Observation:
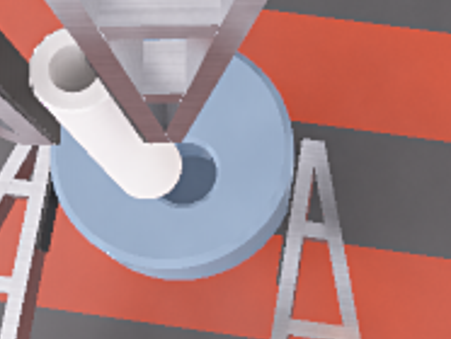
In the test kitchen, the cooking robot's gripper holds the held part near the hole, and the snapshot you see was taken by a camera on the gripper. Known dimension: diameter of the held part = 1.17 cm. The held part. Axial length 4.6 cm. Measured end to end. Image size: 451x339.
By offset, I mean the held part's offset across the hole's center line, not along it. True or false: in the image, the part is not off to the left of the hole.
False
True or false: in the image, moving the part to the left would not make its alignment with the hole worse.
False
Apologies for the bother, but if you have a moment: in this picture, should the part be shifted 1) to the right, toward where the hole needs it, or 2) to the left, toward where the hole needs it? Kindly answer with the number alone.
1
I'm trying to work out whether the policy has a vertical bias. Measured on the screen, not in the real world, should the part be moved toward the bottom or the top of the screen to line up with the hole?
Top
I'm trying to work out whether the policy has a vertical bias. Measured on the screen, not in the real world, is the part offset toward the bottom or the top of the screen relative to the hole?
Bottom
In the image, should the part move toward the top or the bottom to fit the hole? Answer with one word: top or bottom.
top
